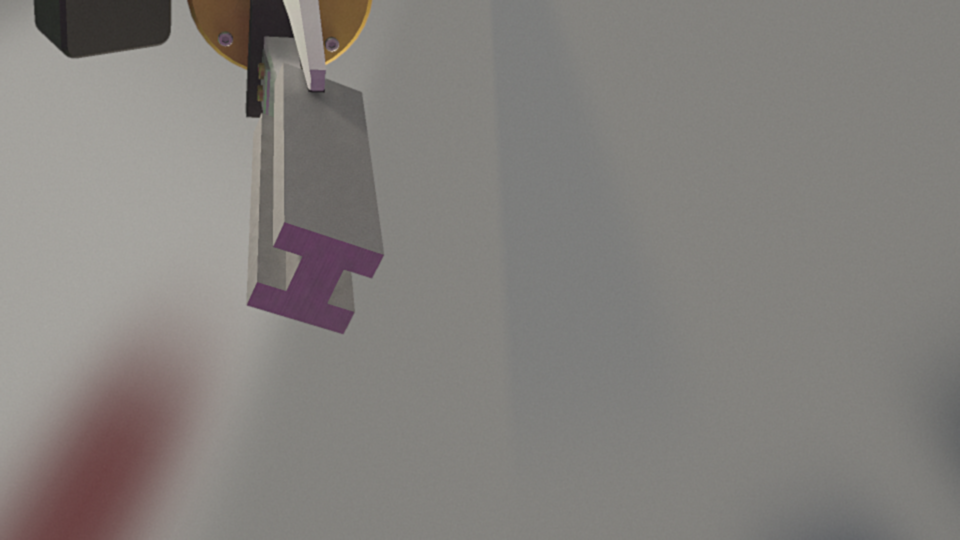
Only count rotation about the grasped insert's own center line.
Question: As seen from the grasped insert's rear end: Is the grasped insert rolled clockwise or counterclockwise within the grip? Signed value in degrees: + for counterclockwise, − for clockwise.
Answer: 18
